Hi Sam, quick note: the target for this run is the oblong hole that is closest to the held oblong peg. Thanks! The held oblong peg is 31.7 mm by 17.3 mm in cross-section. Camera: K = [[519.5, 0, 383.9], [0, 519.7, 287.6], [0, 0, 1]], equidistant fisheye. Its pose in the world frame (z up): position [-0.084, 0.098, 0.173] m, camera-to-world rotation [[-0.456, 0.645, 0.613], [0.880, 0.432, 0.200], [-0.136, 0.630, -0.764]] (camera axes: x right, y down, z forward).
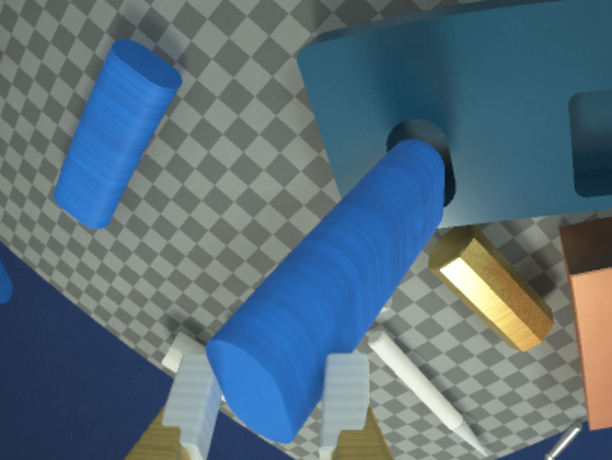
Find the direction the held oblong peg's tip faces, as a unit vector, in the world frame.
[-0.20, 0.24, -0.95]

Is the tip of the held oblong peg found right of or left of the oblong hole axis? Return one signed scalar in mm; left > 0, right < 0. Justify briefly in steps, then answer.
Tip at (416, 187), oblong hole at (421, 167)
Gap along the axis ≈ 16.5 mm
Pushed straight in, it lands at (420, 163)
Its miss has a component of 1.7 px left
Scale that way ≈ 3.1 px/mm
Offset = 1.7 / 3.1 = 0.5 mm
=> 0.5

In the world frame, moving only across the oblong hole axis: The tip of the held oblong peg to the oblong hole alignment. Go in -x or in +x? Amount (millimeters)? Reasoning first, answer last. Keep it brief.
Move right ≈ 0.6 mm, along [-0.35, 0.94, 0.00]
Move away from the camera ≈ 1.3 mm, along [0.94, 0.35, 0.00]
x: 0.6 × -0.35 + 1.3 × 0.94 = 1.0 mm
=> +x, 1.0 mm

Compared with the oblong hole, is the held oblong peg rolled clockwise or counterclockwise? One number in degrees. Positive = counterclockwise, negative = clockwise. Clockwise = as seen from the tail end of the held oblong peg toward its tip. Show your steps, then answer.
Across its tip, its midline runs from (389, 181) to (443, 194)
Matched to the oblong hole, that would run from (390, 187) to (443, 188)
So it's rolled about 13° clockwise
=> -13

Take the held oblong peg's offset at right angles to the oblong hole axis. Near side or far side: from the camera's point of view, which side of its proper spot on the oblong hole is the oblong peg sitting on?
Near side

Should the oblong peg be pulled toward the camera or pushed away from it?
pushed

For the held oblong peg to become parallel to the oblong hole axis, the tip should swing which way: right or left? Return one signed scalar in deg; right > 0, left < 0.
-17

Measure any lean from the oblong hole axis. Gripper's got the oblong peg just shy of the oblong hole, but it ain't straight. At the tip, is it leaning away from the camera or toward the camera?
Toward
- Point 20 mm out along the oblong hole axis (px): (416, 197)
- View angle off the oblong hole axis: 26 deg
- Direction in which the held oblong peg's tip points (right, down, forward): [0.43, -0.62, 0.65]
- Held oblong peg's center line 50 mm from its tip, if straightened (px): (396, 296)
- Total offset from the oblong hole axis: 1.4 mm
